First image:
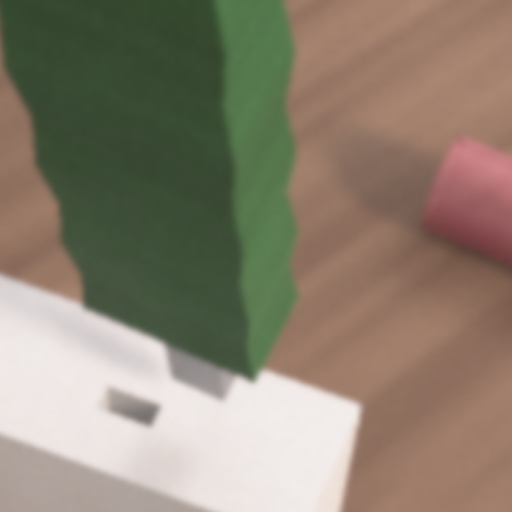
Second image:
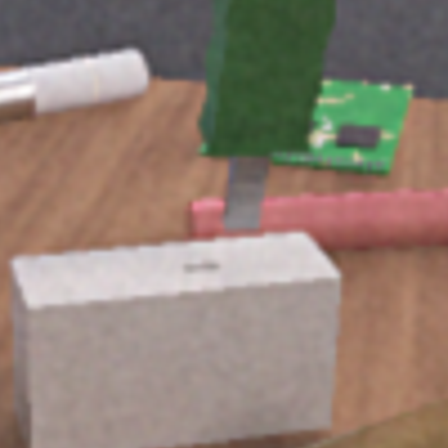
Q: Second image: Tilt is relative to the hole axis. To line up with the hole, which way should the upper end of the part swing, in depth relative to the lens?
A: Away from the lens
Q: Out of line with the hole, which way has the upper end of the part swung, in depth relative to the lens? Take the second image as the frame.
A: Toward the lens
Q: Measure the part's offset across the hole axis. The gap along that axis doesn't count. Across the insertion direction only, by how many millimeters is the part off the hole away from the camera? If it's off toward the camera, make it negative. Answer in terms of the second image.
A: +3 mm
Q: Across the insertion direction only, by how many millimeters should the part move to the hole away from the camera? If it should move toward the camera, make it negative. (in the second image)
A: -3 mm
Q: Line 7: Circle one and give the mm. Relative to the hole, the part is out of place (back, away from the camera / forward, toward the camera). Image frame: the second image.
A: Back, away from the camera, 3 mm
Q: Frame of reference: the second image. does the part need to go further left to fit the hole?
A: yes
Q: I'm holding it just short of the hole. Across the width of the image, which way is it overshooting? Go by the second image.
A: To the right.
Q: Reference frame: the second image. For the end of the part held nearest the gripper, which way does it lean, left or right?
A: right
